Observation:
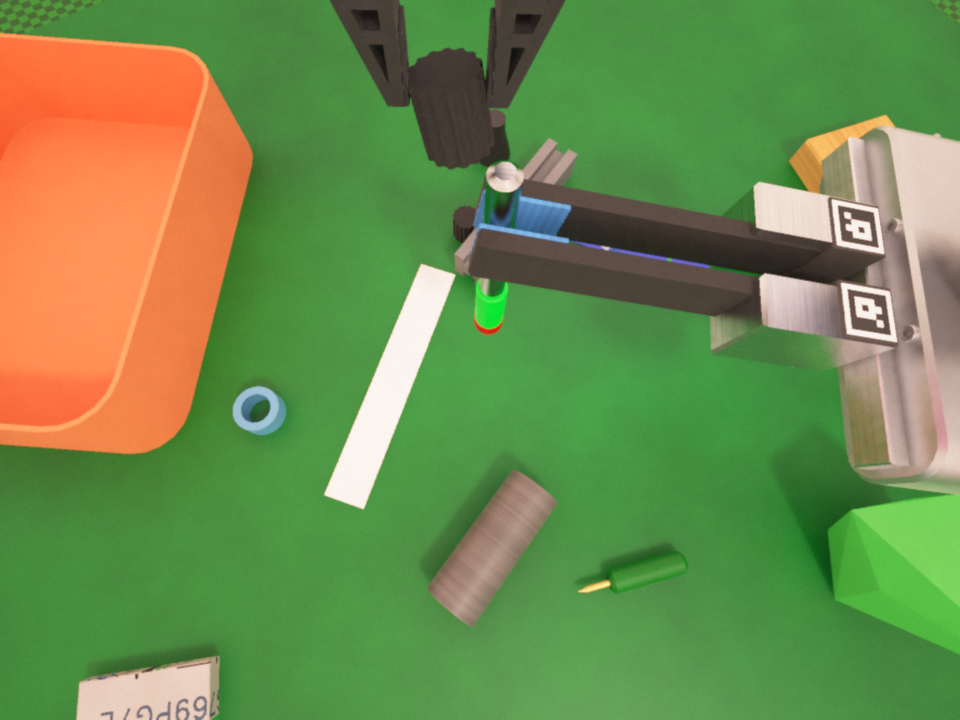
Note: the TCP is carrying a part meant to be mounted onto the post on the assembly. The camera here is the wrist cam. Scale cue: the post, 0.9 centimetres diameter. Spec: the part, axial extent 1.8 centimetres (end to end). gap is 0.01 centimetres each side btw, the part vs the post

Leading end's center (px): (459, 145)
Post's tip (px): (505, 171)
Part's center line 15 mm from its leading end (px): (447, 86)
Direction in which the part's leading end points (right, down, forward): [0.15, 0.50, 0.85]
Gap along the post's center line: 2 mm
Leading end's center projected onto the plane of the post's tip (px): (460, 151)
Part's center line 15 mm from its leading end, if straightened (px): (459, 96)
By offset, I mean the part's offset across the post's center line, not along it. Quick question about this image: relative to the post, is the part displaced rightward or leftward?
It's displaced leftward.
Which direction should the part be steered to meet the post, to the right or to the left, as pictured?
It should be steered to the right.
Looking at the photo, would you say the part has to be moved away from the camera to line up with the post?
No
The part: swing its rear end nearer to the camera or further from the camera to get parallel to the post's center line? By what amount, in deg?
Nearer, 12°
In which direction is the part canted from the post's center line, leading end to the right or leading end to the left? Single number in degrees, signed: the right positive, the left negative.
11
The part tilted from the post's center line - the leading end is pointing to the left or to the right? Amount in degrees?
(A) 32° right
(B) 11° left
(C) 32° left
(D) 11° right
D
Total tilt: 16°
